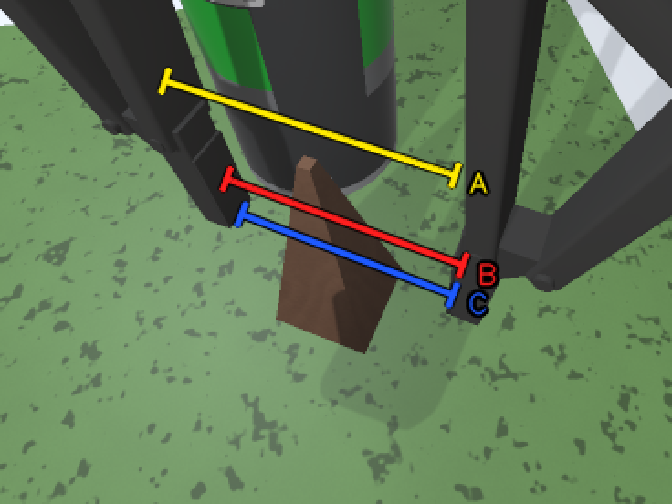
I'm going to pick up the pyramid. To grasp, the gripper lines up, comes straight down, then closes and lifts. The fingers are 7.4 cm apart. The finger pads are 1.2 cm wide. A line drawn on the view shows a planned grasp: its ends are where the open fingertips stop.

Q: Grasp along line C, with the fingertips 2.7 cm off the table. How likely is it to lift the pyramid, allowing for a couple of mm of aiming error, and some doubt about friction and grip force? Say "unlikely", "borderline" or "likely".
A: likely
